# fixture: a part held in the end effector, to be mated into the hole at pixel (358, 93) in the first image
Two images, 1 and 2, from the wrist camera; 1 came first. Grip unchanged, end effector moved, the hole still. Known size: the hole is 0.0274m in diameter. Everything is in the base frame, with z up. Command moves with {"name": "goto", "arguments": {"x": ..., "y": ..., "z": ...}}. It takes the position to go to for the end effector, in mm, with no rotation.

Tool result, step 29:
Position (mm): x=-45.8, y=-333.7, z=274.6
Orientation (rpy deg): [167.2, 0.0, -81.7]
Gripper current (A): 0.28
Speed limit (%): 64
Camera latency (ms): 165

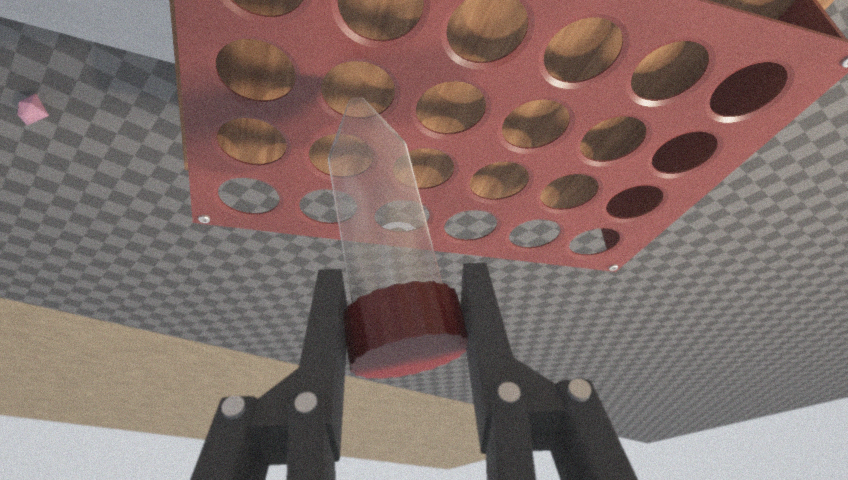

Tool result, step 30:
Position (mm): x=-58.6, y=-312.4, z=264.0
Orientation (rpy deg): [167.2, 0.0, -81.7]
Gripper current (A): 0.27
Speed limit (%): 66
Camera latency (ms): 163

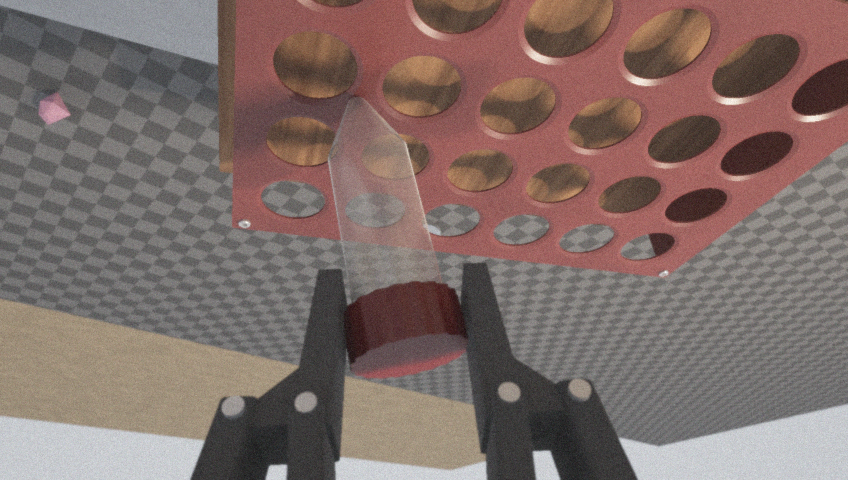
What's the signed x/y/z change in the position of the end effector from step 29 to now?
x=-12.8, y=21.3, z=-10.6
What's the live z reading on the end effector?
264.0 mm
